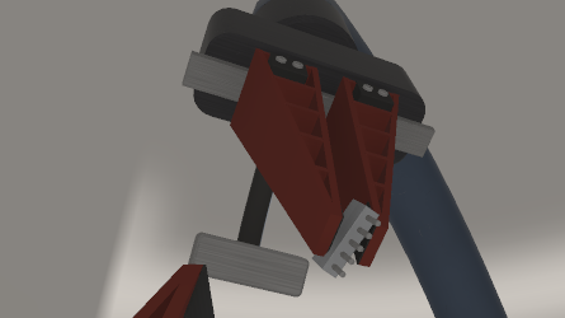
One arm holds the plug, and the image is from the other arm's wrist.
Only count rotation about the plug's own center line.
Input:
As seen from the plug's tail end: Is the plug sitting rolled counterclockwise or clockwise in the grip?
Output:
counterclockwise
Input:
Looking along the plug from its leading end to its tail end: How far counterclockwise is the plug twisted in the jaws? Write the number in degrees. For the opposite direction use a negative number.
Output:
-20
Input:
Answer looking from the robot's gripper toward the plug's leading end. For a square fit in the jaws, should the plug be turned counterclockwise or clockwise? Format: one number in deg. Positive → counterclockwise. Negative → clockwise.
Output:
-20
